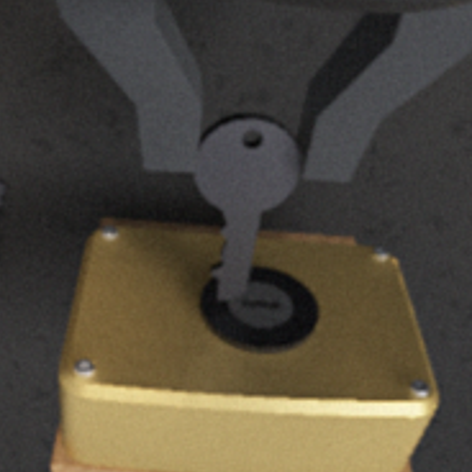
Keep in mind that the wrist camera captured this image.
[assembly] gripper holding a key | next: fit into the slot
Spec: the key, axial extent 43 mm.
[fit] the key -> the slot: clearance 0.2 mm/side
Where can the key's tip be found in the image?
(223, 296)
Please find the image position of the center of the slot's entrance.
(260, 304)
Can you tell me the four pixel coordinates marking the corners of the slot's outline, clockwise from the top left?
(240, 298), (279, 301), (280, 309), (240, 306)
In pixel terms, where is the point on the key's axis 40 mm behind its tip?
(252, 131)
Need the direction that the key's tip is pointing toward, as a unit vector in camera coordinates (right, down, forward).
[-0.06, 0.87, 0.49]
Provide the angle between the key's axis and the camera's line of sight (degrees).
52 degrees
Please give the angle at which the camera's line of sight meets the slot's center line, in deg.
49 degrees
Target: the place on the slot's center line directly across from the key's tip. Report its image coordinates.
(262, 296)
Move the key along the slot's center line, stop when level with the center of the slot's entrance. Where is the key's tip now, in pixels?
(222, 304)
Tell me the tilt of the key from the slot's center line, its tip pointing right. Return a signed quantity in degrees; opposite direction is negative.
-1
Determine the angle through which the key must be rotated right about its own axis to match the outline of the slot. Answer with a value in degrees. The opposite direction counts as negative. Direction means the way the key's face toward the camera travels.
-2
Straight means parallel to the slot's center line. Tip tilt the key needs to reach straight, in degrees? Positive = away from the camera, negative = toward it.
+3°
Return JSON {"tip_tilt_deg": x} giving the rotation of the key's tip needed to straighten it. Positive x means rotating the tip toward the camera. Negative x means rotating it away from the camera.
{"tip_tilt_deg": -3}
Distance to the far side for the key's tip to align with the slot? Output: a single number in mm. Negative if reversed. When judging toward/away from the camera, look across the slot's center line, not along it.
2.4
